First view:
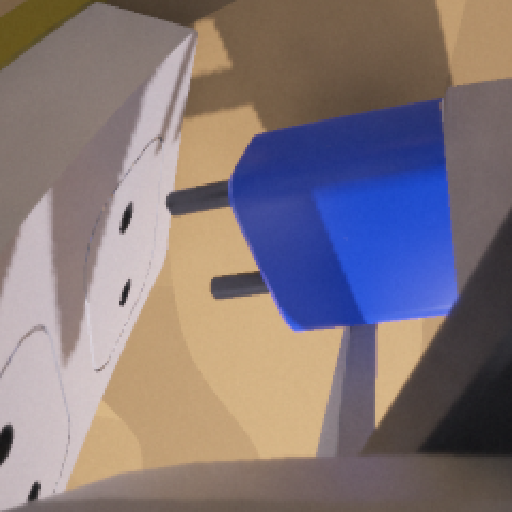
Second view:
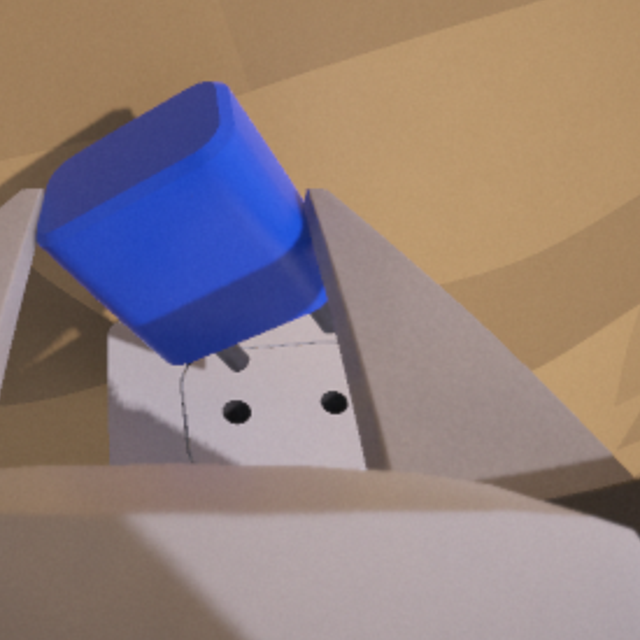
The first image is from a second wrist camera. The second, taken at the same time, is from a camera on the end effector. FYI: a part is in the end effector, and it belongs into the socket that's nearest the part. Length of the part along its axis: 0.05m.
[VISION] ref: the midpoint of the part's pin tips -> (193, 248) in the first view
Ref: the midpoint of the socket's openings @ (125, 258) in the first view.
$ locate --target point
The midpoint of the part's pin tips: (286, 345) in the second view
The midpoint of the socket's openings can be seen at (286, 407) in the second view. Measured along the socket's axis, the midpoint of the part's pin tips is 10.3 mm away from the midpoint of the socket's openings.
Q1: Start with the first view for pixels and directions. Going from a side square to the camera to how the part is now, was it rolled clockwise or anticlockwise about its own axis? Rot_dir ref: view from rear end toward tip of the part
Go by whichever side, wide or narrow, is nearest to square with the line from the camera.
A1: anticlockwise
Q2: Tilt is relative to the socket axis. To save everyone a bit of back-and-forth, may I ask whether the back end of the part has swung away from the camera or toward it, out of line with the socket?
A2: Toward
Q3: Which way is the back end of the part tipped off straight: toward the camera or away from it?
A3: The back end is tipped toward the camera.
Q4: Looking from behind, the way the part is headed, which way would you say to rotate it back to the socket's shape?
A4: Counterclockwise.
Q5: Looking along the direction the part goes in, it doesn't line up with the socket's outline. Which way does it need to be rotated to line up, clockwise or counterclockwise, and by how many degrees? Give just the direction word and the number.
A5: counterclockwise 4.1
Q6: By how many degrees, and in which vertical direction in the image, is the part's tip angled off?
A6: 22.2° down
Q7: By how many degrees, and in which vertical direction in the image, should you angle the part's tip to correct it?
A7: 22.2° up
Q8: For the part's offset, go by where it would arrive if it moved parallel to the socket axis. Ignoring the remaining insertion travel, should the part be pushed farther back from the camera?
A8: No.
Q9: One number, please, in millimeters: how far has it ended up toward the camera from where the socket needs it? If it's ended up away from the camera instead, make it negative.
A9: -4 mm
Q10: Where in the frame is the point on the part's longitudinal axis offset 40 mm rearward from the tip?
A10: (415, 213)
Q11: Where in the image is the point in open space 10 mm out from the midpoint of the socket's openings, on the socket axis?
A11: (178, 276)
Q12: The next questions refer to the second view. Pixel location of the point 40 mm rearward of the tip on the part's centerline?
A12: (163, 201)
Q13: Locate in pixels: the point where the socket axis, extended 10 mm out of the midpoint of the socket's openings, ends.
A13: (294, 375)
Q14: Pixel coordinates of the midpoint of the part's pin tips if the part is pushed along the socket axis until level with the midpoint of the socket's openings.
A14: (279, 378)
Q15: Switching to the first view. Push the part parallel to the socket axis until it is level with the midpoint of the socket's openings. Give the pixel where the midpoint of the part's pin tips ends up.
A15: (140, 231)
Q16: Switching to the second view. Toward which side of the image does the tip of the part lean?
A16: Right
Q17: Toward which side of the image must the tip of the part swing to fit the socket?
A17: Left
